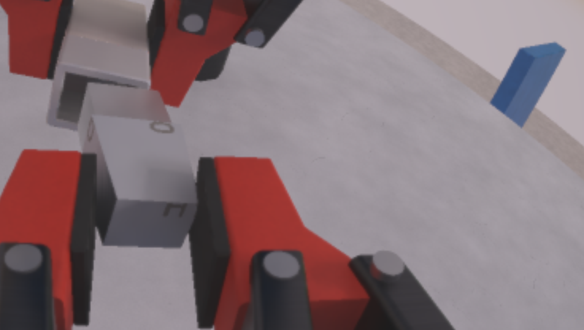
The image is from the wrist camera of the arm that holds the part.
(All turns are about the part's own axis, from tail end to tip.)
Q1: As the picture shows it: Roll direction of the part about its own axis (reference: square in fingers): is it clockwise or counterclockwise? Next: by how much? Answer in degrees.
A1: 12 degrees clockwise
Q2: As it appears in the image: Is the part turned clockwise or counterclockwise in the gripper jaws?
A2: clockwise
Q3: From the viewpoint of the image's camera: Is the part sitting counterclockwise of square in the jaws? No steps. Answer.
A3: no
